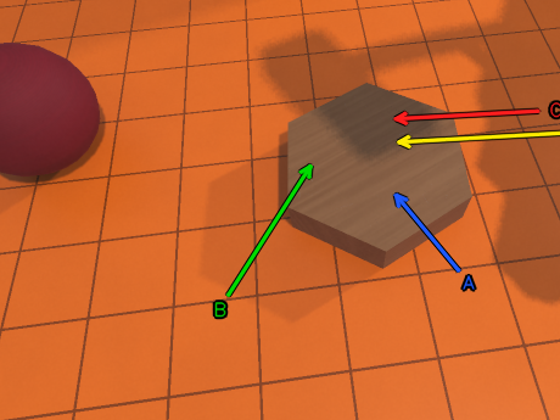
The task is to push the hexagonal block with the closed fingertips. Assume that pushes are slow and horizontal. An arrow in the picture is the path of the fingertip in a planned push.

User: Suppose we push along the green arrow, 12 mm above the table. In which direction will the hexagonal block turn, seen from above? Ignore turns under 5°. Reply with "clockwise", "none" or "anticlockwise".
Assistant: clockwise

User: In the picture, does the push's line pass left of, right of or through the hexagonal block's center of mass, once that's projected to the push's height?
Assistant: Left of it

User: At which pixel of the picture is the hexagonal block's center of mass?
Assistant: (374, 169)

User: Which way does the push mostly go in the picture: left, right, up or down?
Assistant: up
